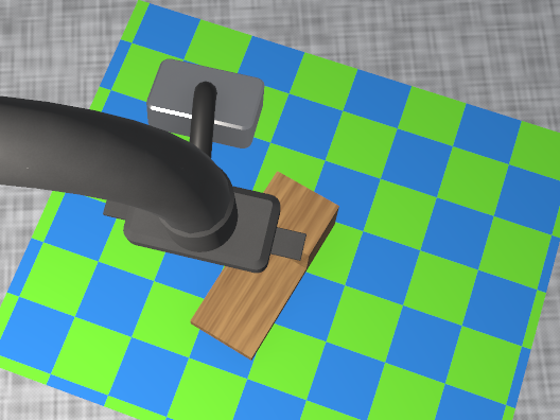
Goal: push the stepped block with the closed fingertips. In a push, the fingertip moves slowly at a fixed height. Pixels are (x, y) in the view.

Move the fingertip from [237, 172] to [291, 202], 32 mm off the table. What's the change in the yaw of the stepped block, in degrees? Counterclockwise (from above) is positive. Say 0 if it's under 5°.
-23

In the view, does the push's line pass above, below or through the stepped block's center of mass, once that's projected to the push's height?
Above it

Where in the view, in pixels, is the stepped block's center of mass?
[279, 242]
